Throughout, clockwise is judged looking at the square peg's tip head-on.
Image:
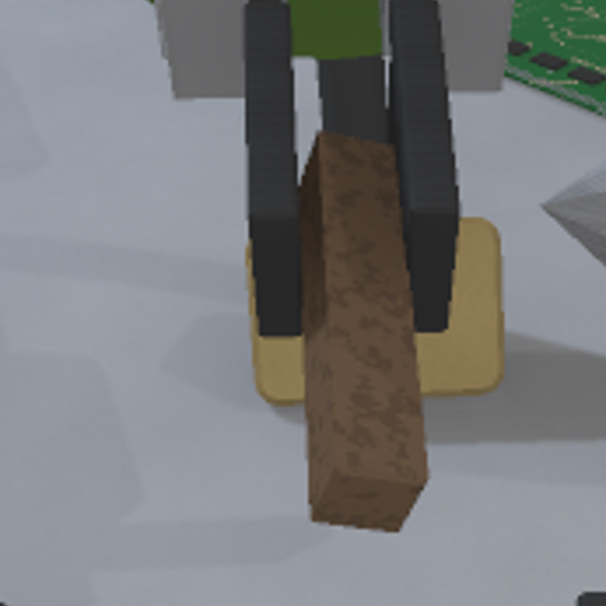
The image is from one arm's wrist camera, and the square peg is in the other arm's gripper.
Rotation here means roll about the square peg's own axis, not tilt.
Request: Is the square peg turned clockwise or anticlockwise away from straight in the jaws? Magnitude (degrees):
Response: 17° clockwise
